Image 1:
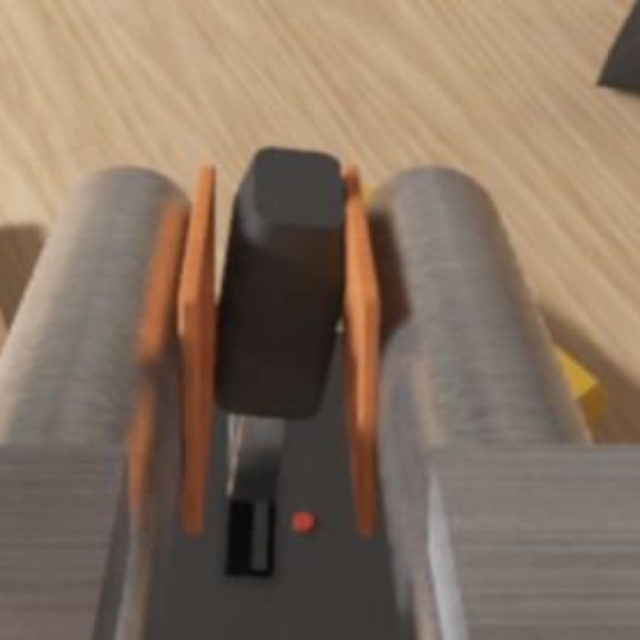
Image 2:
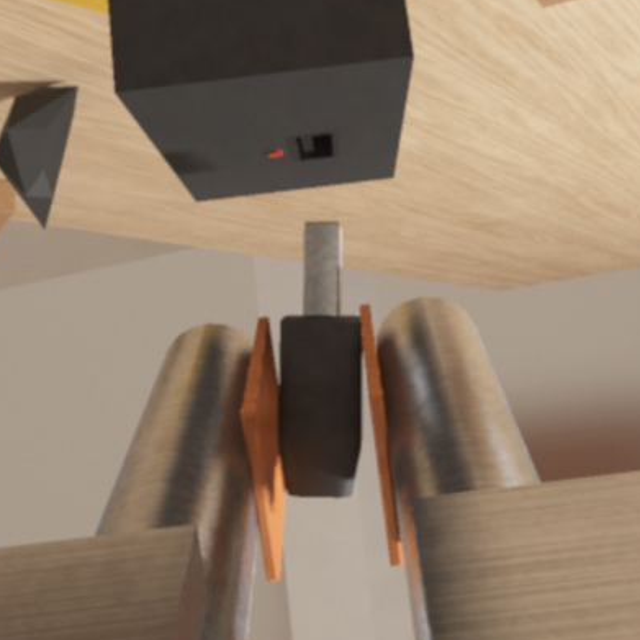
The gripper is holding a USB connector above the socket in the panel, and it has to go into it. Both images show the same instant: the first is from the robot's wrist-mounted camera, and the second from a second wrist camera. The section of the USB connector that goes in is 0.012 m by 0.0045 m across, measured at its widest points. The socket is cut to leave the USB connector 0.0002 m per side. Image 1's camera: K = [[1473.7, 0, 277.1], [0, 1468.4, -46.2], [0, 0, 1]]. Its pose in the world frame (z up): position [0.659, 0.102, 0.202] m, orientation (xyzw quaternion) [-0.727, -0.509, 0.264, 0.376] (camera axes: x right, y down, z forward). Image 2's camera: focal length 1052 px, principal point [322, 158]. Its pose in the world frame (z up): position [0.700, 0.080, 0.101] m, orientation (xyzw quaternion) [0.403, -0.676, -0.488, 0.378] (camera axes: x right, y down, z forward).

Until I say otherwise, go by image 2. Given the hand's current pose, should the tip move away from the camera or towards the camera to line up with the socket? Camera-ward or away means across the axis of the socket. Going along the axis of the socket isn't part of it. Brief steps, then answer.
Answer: Image 2: tip at [323, 224], socket at [314, 147]
Image 1: tip at [250, 454], socket at [251, 522]
Let g be the gap along the axis, d the offset away from image 2's camera, and s the offset to the right in image 2
s ≈ 0.0 mm
In image 2 it looks 10.3 mm out along the axis: 0.97 g + 0.25 d = 10.3
In image 1 it looks 6.3 mm out along the axis: 0.55 g + 0.83 d + 0.05 s = 6.3
Solving: g = 10.4 mm, d = 0.7 mm
So: Towards
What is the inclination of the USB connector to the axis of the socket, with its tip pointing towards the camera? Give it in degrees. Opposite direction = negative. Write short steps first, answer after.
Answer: If it were straight, the USB connector would be seen about 80° from end-on
It's seen about 86° from end-on
Its back end leans 86 - 80 = 6° away from the camera, so its tip points towards the camera
So: 6
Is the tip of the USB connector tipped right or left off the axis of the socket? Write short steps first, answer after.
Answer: Tip at [323, 224]
30 mm back along its center line: [321, 457]
If it were straight, that would be at [351, 458]
The difference has a component of 30.8 px left
At about 7.87 px/mm, that's 30.8 / 7.87 = 3.9 mm
Its back end leans asin(3.9 / 30) = 7° that way, so its tip points right
So: Right
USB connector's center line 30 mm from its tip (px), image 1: [292, 220]
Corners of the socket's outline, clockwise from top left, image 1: [230, 470], [277, 471], [274, 578], [224, 577]
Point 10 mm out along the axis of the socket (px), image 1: [250, 463]
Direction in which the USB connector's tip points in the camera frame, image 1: [-0.13, 0.87, 0.48]
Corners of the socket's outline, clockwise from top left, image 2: [293, 137], [331, 133], [333, 156], [298, 160]
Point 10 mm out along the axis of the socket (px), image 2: [323, 220]
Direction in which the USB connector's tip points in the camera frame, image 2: [0.01, -0.99, 0.12]
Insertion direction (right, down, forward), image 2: [-0.12, -0.96, 0.24]
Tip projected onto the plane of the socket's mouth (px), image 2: [314, 148]
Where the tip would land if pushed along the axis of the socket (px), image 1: [251, 516]
